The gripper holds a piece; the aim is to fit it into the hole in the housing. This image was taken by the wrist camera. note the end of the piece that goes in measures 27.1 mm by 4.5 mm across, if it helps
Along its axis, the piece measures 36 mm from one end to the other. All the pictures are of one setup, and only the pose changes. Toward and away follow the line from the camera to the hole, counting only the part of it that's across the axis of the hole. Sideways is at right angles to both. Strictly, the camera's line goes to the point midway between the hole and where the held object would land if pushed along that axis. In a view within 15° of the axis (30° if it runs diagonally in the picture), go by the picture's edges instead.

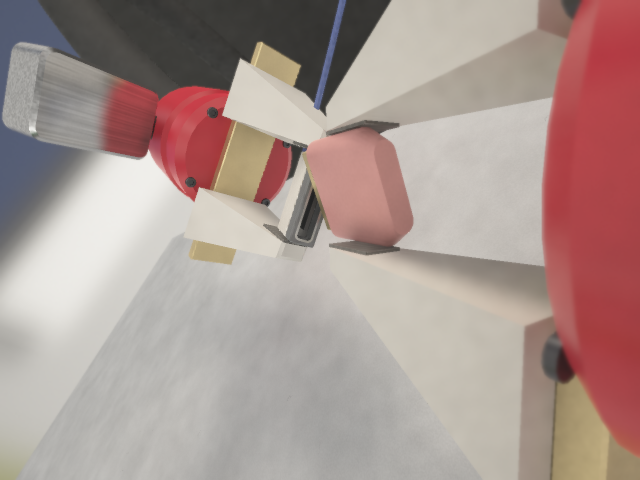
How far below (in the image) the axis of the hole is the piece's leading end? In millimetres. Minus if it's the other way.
-3.6
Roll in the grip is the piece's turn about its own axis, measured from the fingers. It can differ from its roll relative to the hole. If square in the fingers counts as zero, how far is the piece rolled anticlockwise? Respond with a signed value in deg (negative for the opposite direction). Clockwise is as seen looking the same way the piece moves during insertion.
19.5
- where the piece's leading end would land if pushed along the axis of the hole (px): (319, 190)
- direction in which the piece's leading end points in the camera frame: [-0.50, -0.09, 0.86]

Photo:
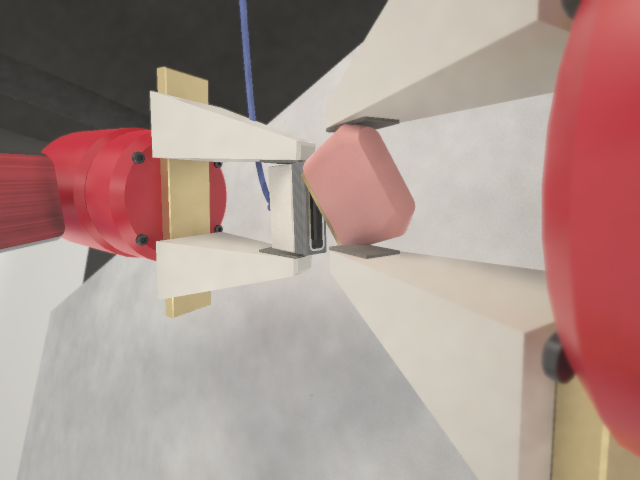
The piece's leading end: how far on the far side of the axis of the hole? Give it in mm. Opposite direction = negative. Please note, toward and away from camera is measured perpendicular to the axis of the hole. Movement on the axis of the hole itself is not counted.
0.0
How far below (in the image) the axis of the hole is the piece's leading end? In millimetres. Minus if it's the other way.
-0.2
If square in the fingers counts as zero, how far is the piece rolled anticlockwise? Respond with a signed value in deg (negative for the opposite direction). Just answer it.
21.9
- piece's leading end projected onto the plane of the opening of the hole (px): (316, 208)
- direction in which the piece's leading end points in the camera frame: [-0.40, 0.18, 0.90]

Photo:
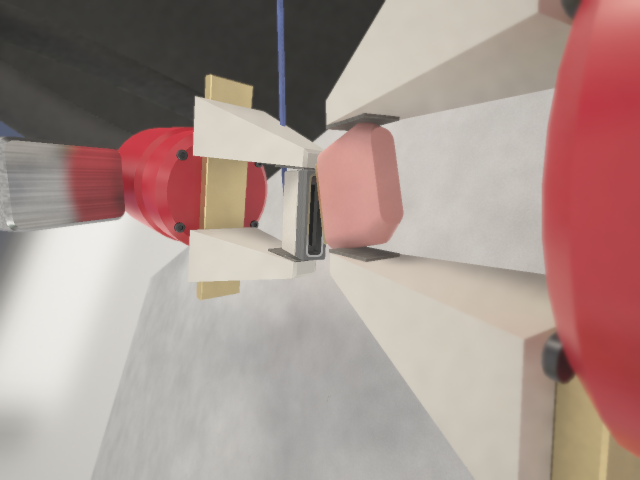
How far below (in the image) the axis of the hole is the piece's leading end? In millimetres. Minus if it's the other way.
-4.6
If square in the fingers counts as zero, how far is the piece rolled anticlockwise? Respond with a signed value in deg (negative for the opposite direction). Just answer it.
-0.1
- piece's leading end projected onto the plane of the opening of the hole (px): (317, 202)
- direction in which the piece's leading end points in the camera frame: [-0.40, 0.11, 0.91]

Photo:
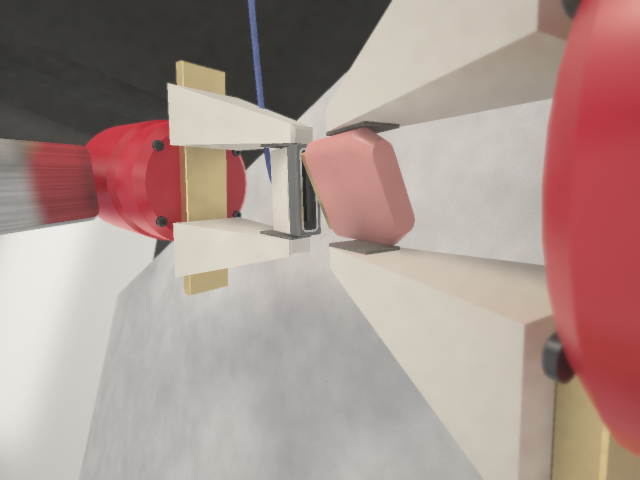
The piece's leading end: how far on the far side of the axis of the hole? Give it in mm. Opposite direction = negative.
0.0
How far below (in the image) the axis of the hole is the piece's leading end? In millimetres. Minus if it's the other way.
0.2
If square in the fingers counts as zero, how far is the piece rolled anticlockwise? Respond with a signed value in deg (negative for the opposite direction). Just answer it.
22.6
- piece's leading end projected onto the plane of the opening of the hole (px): (309, 191)
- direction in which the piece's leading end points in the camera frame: [-0.50, -0.09, 0.86]

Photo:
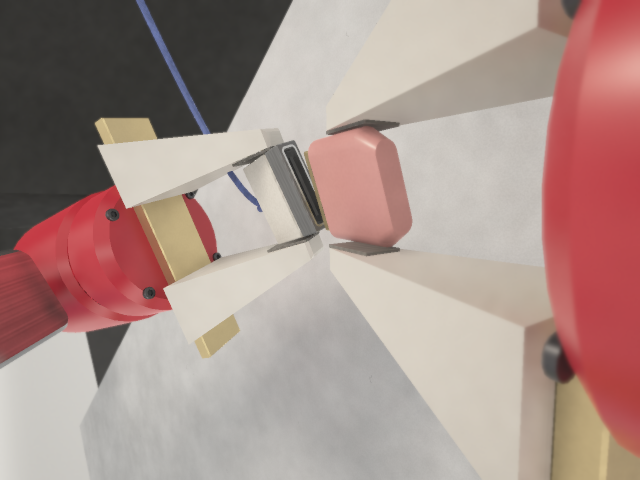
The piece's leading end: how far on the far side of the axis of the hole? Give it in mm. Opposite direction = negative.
0.7
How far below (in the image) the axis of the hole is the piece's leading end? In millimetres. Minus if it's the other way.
3.6
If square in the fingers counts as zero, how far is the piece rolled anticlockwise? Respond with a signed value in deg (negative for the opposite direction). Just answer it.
16.7
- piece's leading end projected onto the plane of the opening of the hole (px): (311, 194)
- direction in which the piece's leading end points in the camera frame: [-0.50, -0.09, 0.86]

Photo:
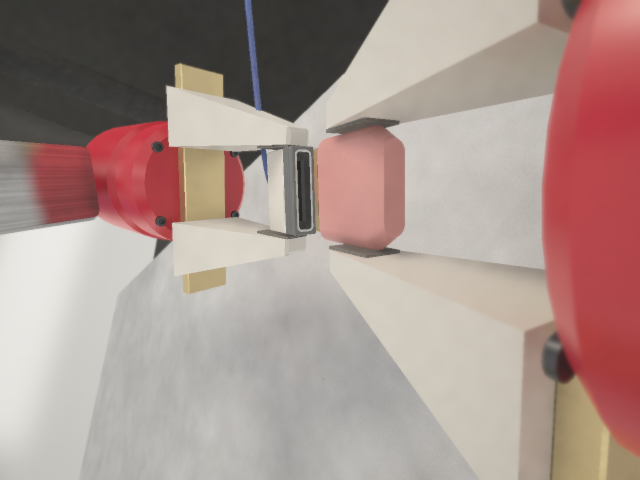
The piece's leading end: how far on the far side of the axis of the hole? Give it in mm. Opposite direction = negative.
0.0
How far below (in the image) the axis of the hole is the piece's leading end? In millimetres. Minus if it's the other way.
0.0
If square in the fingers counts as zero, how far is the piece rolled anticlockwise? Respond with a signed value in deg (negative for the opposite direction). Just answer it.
0.0
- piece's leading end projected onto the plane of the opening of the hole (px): (304, 191)
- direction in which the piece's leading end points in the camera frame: [-0.50, -0.09, 0.86]

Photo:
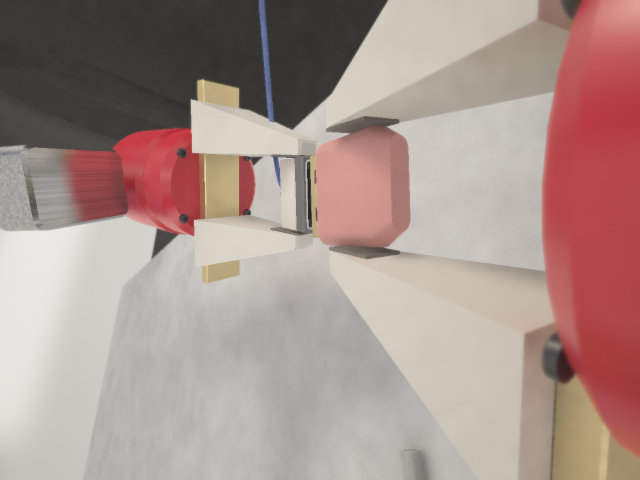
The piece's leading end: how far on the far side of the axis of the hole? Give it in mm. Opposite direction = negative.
-14.9
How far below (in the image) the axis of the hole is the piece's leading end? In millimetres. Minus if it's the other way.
0.7
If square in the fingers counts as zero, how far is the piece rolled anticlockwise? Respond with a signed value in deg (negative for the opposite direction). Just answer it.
-3.6
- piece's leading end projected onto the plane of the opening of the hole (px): (280, 195)
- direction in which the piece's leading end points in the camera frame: [-0.58, 0.01, 0.82]

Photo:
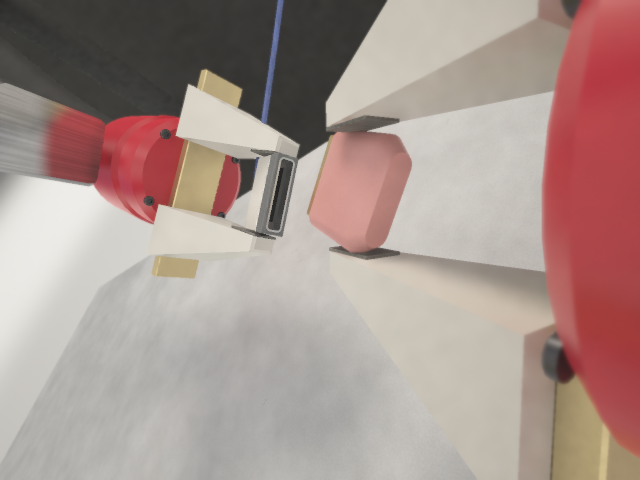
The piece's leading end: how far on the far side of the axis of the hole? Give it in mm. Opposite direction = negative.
5.5
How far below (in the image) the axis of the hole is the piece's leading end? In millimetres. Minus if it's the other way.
-5.3
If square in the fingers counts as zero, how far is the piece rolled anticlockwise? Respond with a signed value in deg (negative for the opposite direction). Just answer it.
-15.0
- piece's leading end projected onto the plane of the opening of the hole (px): (292, 180)
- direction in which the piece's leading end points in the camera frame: [-0.43, -0.30, 0.85]
